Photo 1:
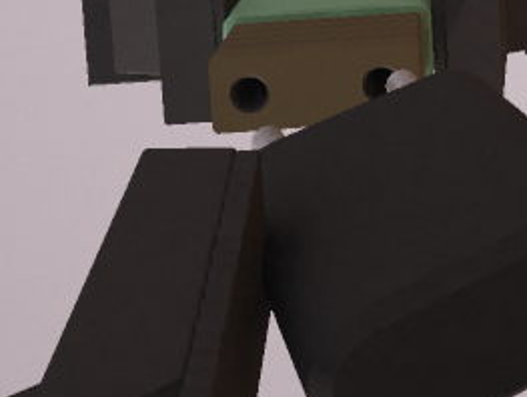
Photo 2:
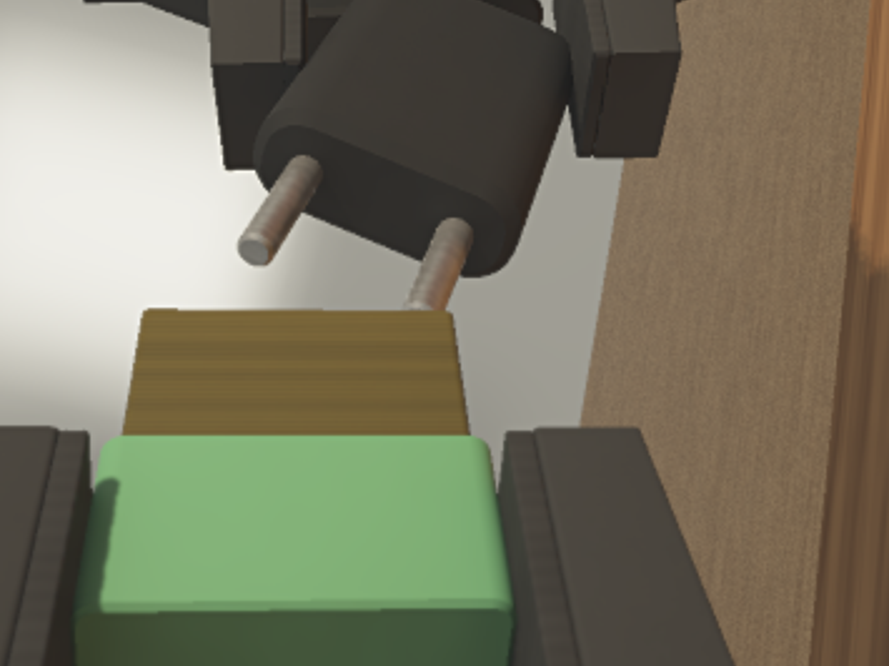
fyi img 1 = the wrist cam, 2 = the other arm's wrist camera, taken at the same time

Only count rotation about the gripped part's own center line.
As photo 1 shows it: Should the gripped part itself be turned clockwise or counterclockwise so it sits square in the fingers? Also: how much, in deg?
17° clockwise
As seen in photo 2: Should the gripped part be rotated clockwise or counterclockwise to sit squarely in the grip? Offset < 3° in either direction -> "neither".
Counterclockwise
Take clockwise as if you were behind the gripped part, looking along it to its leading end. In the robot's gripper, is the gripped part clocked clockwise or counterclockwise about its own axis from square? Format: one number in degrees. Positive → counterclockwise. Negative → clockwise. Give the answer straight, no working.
17
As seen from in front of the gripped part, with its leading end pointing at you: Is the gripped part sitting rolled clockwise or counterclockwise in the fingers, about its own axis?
Clockwise
